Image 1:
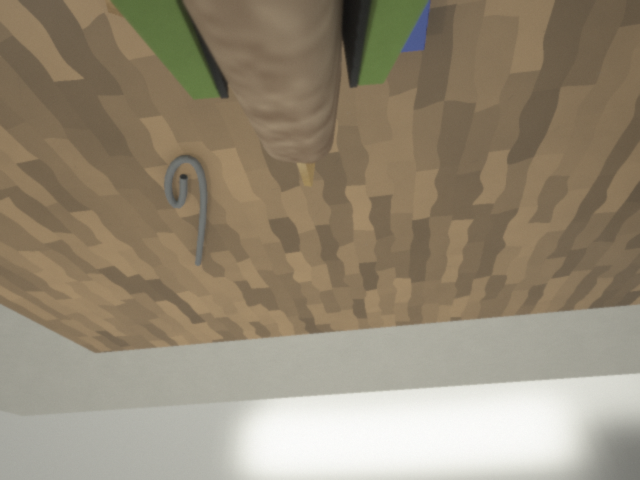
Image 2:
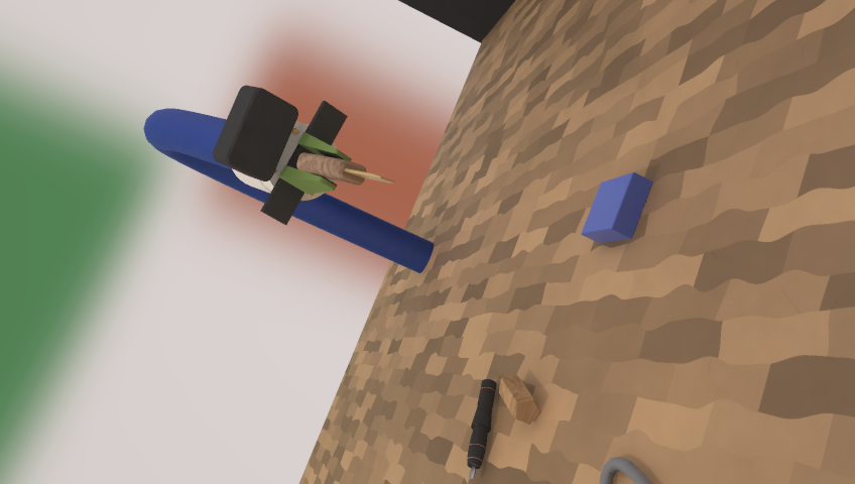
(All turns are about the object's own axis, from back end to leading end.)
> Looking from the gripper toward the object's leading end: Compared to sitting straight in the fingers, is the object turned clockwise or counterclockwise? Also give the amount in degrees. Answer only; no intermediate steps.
13° clockwise
